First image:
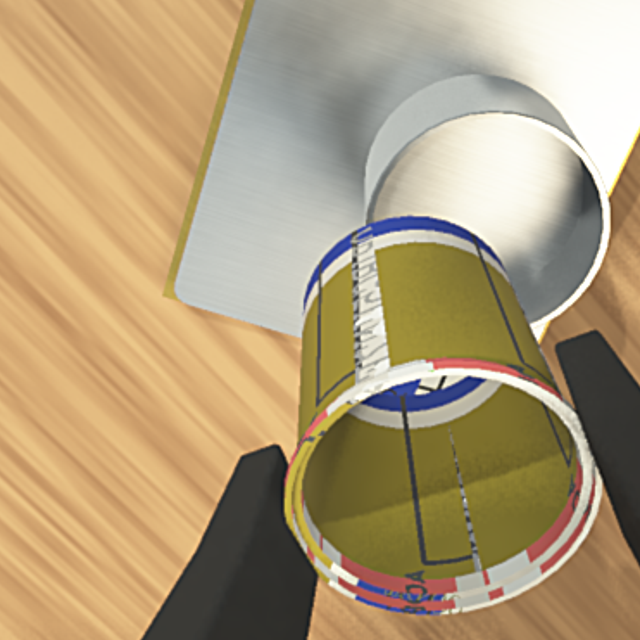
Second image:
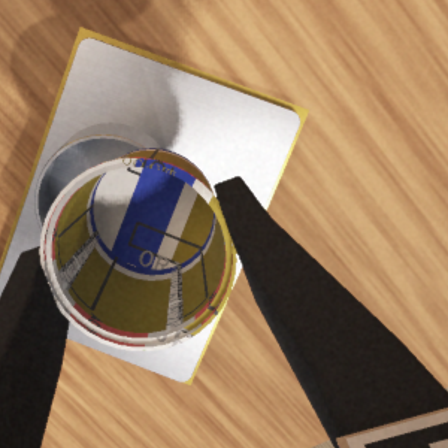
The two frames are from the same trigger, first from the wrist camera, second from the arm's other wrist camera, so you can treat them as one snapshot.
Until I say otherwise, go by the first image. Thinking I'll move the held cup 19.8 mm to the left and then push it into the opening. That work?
Not yet. That move goes the wrong way. Swing the held cup's rear end 2.4 degrees to the left and 4.8 degrees toward the viewer, pivoting on its leading end. Shift the held cup 19.8 mm to the right. Then push it straight in.
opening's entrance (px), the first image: (487,231)
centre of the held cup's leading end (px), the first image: (407,310)
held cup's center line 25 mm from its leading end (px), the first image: (421,381)
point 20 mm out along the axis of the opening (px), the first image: (498,268)
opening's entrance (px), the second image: (104,204)
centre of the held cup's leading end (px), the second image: (152,210)
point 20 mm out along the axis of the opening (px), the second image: (98,219)
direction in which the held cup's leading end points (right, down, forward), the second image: [0.16, -0.11, 0.98]
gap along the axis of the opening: 27.0 mm
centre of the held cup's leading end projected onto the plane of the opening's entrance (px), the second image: (154,191)
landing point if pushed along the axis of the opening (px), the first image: (403,257)
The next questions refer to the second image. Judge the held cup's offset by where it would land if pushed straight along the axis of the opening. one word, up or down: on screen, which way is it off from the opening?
up
